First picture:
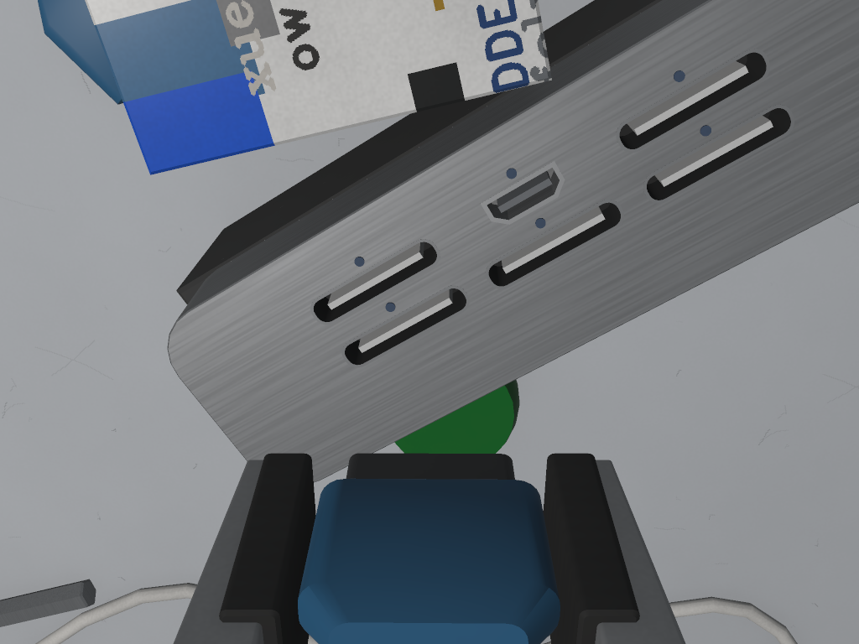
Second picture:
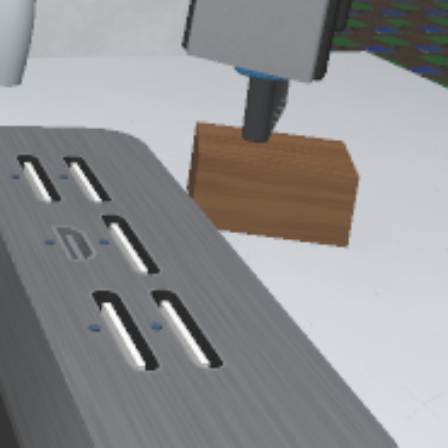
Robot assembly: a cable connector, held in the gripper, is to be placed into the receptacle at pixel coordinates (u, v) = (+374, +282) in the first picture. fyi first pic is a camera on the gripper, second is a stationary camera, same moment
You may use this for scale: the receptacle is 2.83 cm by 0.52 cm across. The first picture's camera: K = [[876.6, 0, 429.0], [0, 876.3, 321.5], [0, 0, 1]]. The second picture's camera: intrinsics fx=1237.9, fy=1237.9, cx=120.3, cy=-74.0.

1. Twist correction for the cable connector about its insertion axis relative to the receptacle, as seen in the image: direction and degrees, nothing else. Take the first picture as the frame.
counterclockwise 32°
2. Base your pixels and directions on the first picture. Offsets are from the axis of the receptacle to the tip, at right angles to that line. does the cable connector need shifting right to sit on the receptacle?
no
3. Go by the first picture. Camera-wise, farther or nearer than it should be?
Farther
